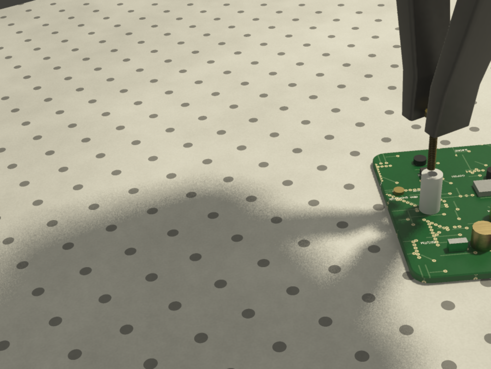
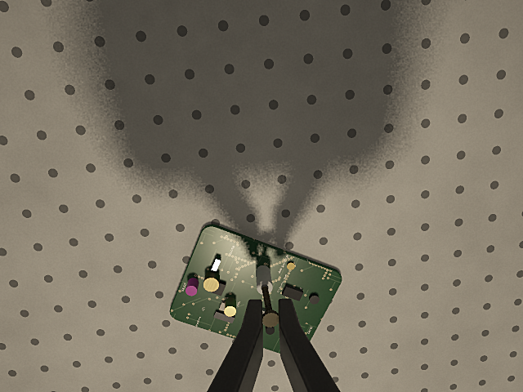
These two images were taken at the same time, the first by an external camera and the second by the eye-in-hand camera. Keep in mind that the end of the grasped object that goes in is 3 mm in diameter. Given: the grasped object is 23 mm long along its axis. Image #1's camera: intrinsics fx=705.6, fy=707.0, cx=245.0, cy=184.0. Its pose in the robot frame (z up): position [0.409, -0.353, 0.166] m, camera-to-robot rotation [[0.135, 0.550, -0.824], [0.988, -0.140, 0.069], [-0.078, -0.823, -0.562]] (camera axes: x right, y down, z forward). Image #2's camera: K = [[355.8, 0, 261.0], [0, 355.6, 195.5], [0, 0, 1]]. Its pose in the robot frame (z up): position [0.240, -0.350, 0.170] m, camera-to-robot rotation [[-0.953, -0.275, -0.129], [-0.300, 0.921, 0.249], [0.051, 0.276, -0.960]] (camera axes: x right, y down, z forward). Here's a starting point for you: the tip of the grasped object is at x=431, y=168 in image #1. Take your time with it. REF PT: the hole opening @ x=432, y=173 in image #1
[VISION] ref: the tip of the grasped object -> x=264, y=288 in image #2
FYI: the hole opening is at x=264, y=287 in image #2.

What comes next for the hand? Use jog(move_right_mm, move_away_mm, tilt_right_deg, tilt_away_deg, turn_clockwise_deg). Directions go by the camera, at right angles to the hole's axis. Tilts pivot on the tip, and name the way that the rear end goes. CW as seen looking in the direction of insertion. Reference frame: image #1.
jog(0.6, 0.6, 0, -3, 0)
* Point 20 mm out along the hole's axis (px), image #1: x=436, y=126
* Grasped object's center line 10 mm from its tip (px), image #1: x=432, y=144
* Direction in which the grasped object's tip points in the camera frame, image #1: [0.07, 0.86, 0.51]
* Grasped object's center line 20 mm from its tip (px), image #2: x=270, y=315
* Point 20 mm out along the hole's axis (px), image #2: x=267, y=312
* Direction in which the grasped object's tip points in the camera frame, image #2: [-0.10, -0.31, 0.95]
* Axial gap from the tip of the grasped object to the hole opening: 2.5 mm
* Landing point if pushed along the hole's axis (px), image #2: x=264, y=286
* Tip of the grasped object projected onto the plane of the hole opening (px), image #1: x=430, y=174
